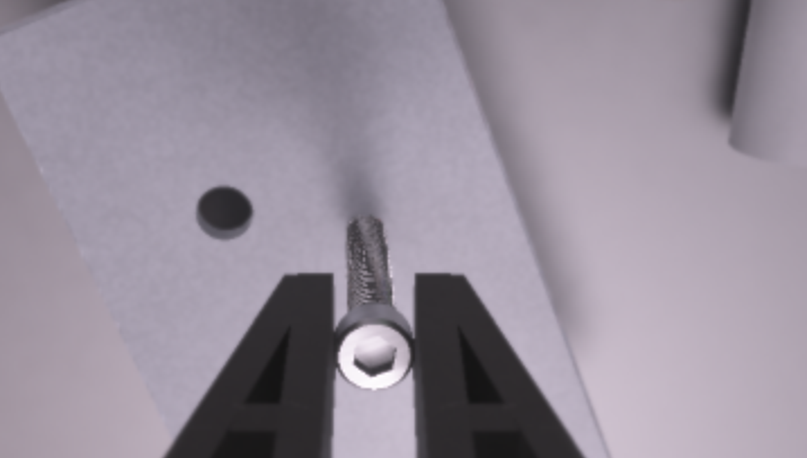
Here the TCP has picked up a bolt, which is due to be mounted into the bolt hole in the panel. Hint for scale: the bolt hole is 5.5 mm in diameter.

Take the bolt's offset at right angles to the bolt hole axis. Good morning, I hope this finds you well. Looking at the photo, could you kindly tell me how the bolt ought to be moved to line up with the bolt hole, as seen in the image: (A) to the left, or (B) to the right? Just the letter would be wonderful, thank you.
A
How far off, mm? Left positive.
-13.5 mm
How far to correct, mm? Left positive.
13.5 mm
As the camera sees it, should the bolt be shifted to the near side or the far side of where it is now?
the near side
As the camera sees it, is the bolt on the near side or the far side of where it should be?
the far side
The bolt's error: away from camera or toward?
Away from the camera.
